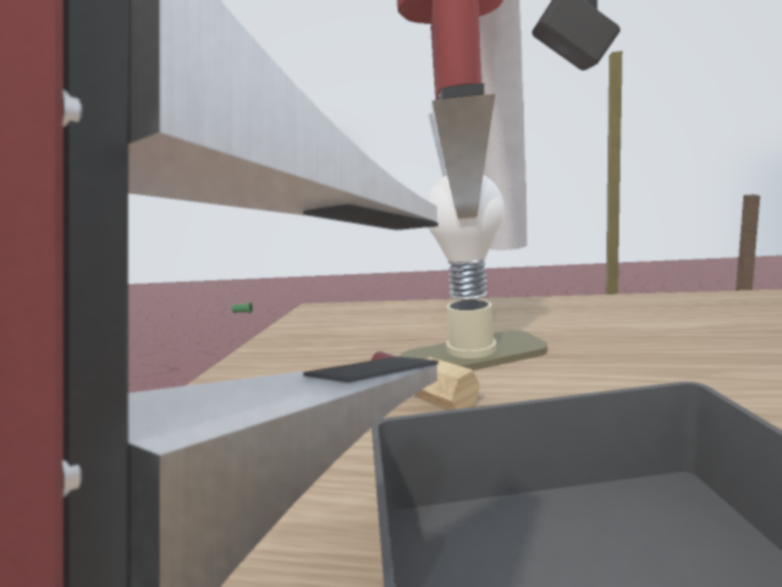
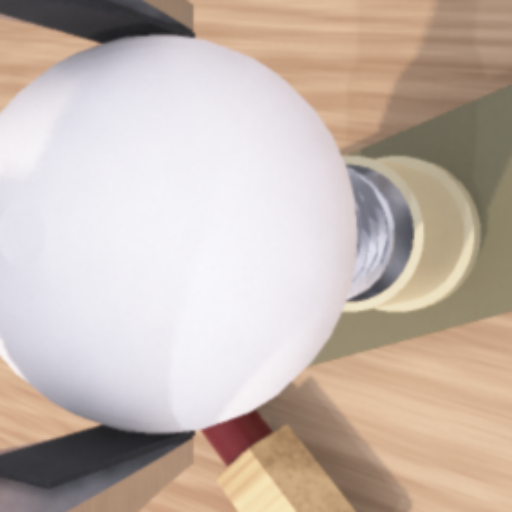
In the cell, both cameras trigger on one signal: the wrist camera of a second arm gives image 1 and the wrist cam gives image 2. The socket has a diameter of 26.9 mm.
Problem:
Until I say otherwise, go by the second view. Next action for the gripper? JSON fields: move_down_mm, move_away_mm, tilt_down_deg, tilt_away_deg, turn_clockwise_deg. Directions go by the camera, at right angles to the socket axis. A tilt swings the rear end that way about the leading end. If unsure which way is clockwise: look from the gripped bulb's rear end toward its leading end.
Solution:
{"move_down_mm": -0.1, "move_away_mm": 0.0, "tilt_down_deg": 0, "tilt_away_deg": 0, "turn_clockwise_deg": 0}
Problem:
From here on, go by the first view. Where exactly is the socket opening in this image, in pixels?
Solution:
[469, 305]
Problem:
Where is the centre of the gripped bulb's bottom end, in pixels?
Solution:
[468, 295]
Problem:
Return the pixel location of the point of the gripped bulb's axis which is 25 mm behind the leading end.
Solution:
[466, 259]
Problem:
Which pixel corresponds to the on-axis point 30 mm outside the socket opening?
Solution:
[466, 262]
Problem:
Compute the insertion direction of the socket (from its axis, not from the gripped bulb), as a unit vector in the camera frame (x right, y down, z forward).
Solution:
[0.09, 0.97, 0.24]
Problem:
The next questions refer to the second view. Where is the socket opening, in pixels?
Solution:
[344, 233]
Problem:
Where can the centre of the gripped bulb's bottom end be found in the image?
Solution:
[330, 234]
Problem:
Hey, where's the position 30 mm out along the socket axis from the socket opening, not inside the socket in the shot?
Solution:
[273, 233]
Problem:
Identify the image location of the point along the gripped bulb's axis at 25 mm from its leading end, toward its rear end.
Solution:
[268, 234]
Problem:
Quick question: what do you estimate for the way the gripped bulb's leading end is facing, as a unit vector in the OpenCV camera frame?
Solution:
[0.61, 0.00, 0.79]
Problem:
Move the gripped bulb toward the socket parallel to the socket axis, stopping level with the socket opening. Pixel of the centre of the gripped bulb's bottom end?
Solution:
[344, 234]
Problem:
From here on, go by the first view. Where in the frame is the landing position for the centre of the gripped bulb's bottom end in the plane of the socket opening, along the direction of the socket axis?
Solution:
[469, 305]
